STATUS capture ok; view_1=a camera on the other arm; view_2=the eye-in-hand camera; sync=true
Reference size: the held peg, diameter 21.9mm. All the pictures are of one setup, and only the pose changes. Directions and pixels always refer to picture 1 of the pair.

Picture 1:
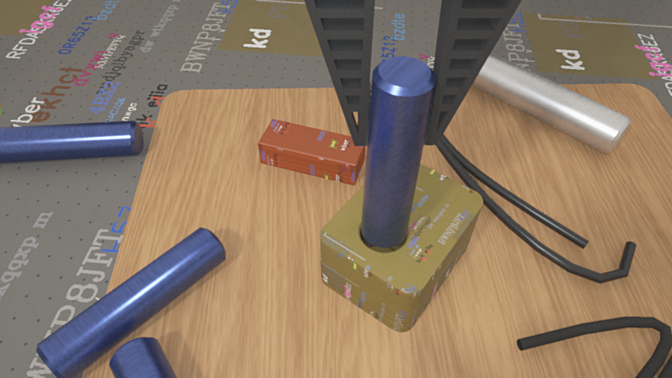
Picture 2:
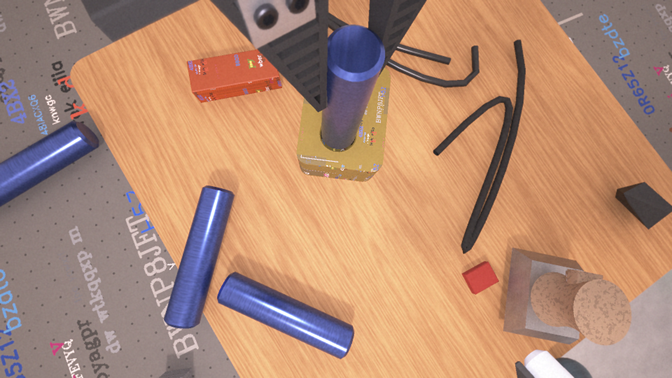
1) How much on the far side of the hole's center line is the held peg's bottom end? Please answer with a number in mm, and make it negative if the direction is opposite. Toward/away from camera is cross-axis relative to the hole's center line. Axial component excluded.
0.0
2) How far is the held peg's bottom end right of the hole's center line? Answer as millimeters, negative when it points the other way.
0.0

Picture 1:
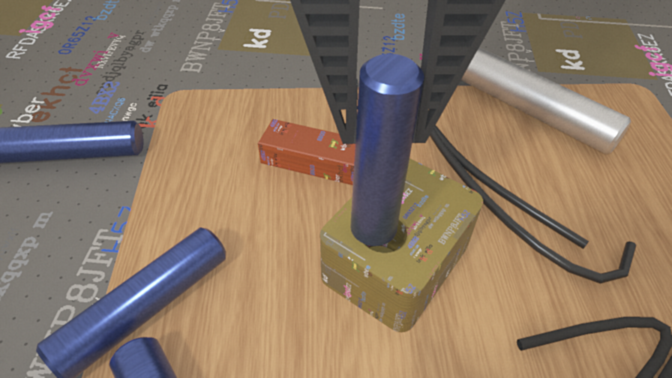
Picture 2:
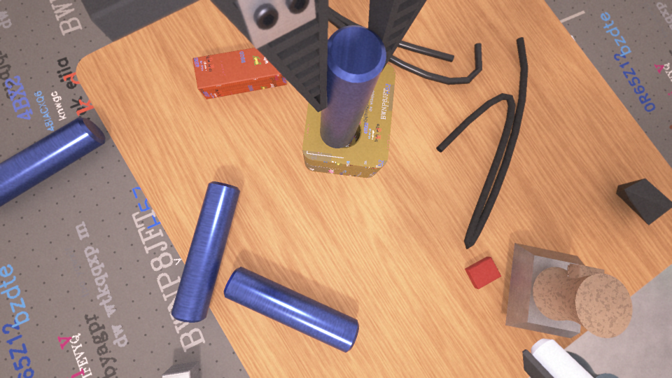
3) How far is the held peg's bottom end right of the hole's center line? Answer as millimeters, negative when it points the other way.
-4.9

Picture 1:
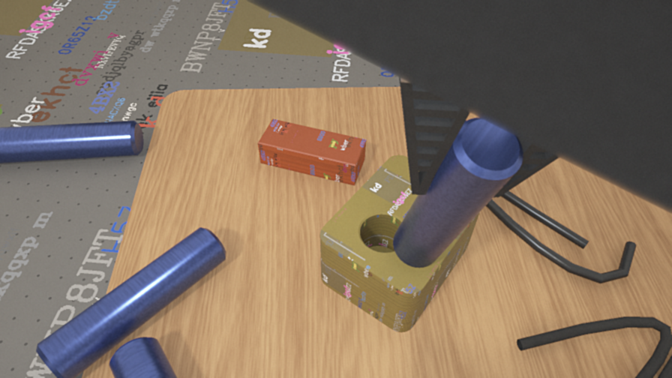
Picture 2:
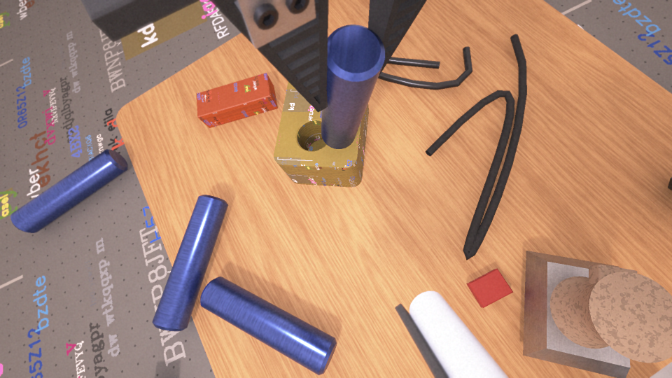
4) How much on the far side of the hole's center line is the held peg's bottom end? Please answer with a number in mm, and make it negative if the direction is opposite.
-7.0
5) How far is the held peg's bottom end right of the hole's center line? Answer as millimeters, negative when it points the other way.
15.7

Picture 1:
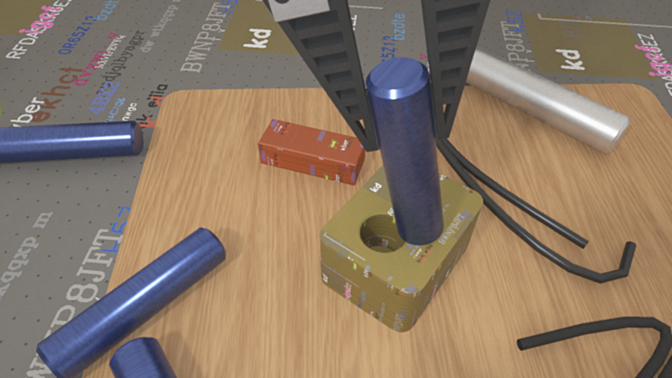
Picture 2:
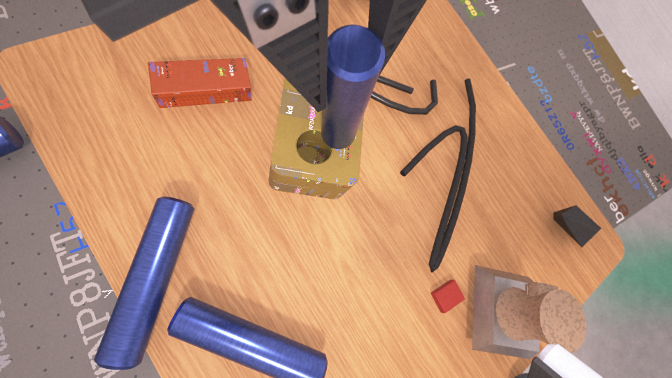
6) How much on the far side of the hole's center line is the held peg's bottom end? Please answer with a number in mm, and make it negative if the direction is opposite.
4.3
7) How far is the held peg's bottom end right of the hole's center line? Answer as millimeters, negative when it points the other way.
16.8
